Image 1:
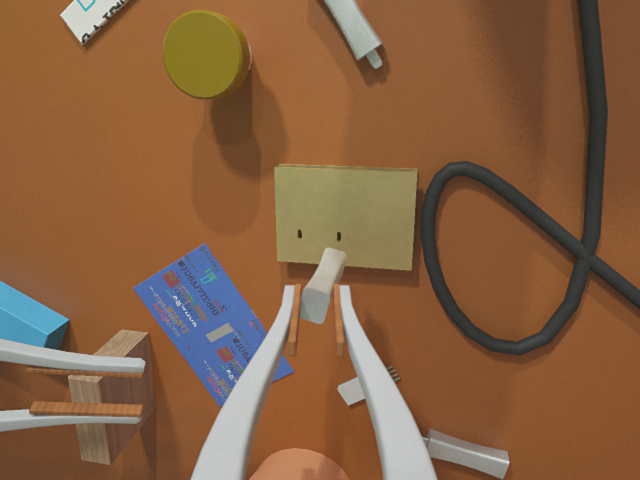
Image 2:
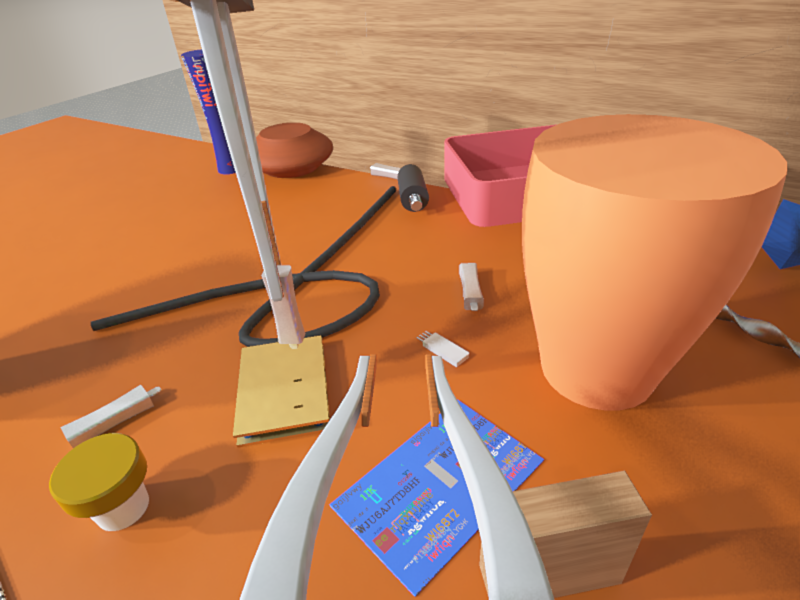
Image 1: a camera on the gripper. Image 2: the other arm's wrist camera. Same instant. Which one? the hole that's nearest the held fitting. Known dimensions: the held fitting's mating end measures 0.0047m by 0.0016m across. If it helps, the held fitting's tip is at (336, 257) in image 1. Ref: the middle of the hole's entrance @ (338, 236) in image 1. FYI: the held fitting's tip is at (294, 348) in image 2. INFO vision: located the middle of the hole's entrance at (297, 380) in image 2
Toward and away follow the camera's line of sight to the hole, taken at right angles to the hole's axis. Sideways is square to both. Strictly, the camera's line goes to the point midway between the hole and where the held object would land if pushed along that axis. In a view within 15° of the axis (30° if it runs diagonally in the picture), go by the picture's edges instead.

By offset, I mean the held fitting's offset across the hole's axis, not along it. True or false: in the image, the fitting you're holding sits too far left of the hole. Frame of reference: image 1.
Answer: False
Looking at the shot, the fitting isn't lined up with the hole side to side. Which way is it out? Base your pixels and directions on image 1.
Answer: Right
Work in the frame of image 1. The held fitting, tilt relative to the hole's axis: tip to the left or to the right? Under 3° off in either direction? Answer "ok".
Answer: ok
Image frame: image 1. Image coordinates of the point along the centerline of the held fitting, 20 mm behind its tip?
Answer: (327, 274)
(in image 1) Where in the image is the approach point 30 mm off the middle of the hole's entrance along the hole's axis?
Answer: (327, 259)
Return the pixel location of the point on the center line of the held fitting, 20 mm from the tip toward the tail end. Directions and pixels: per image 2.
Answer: (287, 318)
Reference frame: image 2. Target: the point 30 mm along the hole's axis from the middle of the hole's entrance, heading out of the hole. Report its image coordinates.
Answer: (287, 339)
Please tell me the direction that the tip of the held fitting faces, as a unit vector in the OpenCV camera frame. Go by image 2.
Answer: [0.05, 0.80, 0.60]
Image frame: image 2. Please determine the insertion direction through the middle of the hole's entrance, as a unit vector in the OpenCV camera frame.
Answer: [0.05, 0.80, 0.60]
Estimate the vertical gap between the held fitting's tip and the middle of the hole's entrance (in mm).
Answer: 21.4
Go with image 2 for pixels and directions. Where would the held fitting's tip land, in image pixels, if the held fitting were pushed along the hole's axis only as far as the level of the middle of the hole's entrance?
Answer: (301, 377)
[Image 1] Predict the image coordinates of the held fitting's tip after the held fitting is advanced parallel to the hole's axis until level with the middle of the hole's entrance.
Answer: (343, 241)
